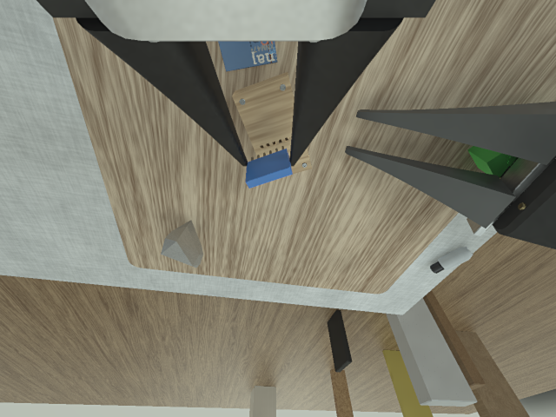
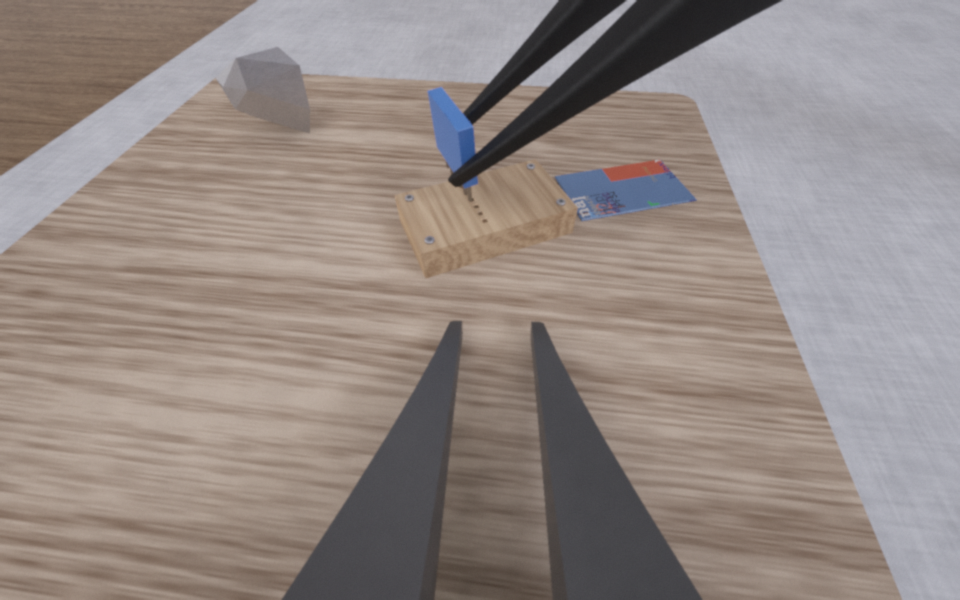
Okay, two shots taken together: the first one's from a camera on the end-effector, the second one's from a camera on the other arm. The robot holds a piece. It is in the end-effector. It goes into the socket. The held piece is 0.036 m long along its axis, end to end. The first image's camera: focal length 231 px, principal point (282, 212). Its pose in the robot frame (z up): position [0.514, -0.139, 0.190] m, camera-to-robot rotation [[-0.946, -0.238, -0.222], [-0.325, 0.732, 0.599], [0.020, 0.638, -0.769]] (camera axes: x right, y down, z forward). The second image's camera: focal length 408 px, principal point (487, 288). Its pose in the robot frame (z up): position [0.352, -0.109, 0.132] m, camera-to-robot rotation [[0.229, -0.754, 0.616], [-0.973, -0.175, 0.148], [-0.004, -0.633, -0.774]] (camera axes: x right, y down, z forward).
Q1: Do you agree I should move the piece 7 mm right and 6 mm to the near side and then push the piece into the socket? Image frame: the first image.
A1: No. Swing the piece's back end 3.2° left and 2.6° to the near side, pivoting on its leading end. Then make that move, and slide it straight in.

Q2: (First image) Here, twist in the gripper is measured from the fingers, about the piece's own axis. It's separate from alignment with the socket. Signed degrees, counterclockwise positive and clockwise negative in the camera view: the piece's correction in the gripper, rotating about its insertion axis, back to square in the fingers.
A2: -19.0°

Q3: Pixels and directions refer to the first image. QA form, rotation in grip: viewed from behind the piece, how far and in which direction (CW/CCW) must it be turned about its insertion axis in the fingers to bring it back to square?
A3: 19.0° CW

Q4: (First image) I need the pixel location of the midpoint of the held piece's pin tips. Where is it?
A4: (267, 152)

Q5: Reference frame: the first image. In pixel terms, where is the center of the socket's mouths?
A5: (277, 142)

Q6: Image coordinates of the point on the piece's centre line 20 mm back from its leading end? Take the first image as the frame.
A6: (268, 165)

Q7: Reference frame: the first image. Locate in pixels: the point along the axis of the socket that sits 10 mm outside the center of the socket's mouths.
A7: (277, 147)

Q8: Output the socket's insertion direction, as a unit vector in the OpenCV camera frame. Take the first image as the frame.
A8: [-0.02, -0.64, 0.77]

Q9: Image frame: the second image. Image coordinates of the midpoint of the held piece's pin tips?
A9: (458, 183)

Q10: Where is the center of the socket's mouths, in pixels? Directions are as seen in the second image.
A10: (473, 202)

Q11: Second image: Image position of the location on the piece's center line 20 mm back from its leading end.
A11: (453, 144)

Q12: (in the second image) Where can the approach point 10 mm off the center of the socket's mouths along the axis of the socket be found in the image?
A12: (473, 184)

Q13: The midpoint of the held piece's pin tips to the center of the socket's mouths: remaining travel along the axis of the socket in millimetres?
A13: 5 mm

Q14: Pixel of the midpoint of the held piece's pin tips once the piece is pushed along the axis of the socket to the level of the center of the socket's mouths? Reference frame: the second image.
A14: (459, 193)

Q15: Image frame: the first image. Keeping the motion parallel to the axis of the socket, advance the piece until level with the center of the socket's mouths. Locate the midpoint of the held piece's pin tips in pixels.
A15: (267, 149)

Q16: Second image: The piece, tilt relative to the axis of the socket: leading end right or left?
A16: Right

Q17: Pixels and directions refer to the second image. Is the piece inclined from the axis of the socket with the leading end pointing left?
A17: No

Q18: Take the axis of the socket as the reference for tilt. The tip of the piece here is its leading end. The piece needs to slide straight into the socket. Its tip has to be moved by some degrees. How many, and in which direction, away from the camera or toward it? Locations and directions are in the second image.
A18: 3.2 degrees, toward the camera.

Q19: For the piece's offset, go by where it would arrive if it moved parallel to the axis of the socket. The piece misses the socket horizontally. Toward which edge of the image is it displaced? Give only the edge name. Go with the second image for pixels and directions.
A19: left
